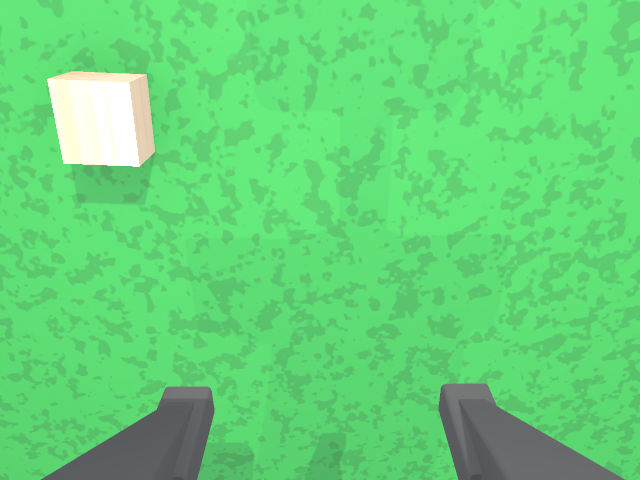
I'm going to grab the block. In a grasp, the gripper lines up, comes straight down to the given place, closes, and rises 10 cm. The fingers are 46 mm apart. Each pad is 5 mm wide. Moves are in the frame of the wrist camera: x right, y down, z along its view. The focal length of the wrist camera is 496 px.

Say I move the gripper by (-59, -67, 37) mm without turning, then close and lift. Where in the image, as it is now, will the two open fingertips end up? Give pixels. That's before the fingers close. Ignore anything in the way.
(30, 116) and (195, 113)

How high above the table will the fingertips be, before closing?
4 mm

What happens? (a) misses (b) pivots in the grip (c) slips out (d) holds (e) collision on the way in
d

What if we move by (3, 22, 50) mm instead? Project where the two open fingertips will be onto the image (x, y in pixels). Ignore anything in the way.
(257, 418) and (408, 416)

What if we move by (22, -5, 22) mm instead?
(322, 351) and (508, 349)

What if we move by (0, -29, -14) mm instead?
(196, 257) and (458, 254)
